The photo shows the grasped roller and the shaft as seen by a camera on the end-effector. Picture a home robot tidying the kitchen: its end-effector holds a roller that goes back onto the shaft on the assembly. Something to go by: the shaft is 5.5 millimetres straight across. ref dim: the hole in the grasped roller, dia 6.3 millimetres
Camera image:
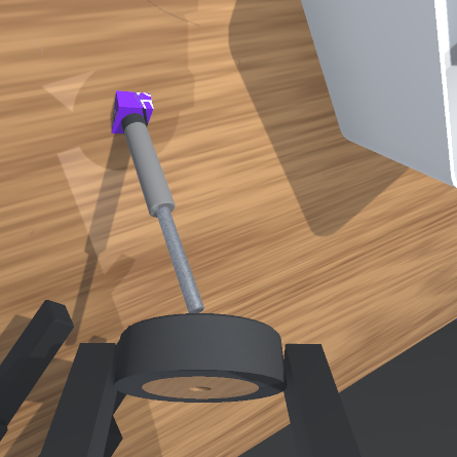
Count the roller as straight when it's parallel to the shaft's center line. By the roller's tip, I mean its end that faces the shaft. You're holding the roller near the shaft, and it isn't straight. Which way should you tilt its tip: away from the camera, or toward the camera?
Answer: toward

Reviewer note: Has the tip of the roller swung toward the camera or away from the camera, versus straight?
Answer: The tip has swung 3° away from the camera.

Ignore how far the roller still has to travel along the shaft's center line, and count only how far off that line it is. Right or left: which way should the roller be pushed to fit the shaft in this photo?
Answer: It should be pushed to the right.

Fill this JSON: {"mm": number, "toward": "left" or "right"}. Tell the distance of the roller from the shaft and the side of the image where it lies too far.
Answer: {"mm": 1.7, "toward": "left"}

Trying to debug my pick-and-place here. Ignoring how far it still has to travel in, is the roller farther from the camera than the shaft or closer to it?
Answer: Closer
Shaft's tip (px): (197, 311)
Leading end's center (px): (200, 339)
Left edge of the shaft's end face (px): (189, 314)
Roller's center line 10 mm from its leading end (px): (200, 376)
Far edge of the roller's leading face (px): (206, 358)
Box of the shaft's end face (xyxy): [189, 307, 204, 315]
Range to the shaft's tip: 13.9 cm
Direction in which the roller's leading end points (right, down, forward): [0.01, -0.76, 0.65]
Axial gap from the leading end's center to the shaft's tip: 10.0 mm
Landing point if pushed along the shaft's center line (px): (189, 307)
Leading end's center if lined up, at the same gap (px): (207, 342)
